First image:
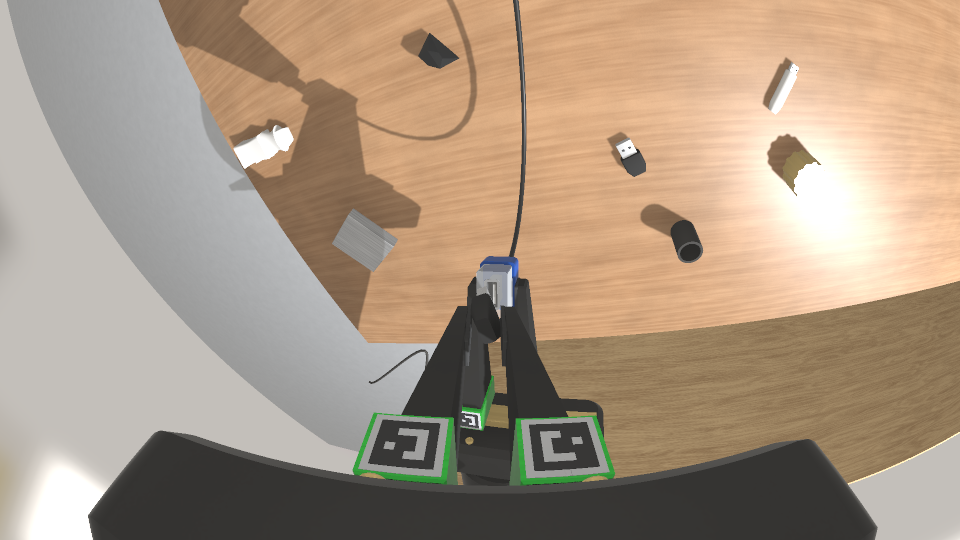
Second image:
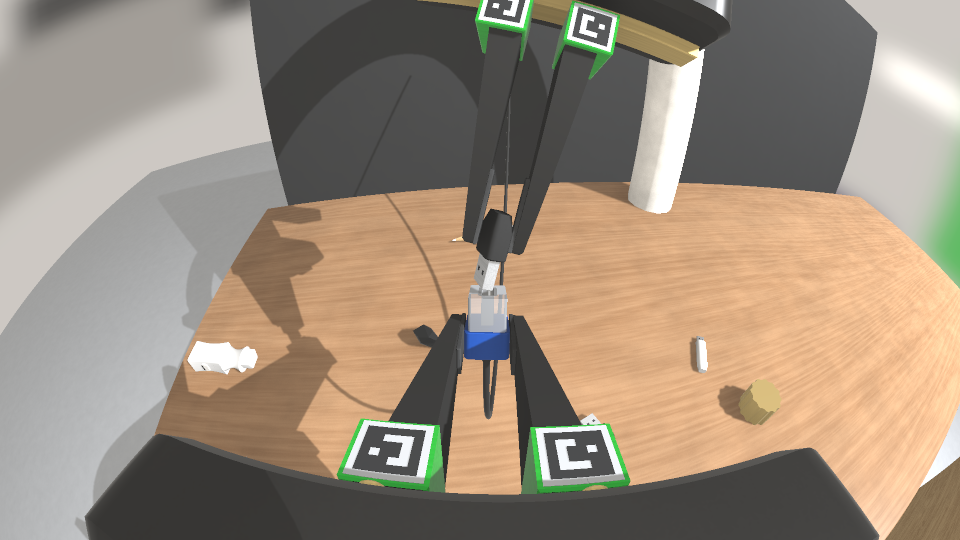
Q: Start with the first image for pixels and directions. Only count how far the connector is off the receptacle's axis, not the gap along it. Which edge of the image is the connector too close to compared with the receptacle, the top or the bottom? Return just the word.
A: bottom

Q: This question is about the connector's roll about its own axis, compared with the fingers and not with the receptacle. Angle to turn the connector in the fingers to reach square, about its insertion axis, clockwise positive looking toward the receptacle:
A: +21.2°

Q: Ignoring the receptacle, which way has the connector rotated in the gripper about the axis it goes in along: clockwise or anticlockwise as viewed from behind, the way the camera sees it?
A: anticlockwise

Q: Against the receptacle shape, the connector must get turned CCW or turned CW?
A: CW

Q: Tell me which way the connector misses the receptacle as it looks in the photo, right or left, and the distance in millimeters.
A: Left, 2 millimeters

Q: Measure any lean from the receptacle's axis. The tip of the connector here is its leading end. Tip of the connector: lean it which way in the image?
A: Right

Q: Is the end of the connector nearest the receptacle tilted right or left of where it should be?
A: left

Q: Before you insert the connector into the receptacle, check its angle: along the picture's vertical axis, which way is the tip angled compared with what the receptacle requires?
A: Up

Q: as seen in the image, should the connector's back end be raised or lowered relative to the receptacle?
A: it should be raised.
